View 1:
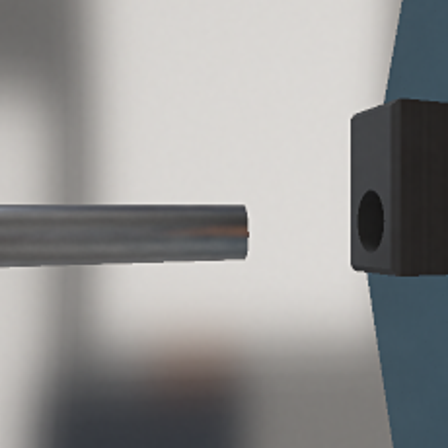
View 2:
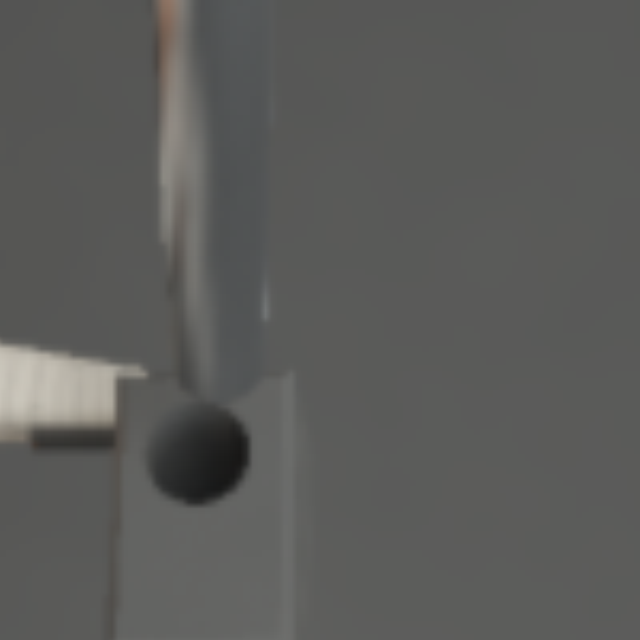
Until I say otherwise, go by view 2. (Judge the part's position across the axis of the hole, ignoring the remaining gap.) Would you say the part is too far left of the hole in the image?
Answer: No

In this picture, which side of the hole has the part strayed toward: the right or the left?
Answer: It has strayed toward the right.

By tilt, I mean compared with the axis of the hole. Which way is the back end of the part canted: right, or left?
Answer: It's canted right.

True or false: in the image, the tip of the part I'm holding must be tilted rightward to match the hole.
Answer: True

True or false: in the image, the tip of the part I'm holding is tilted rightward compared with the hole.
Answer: False
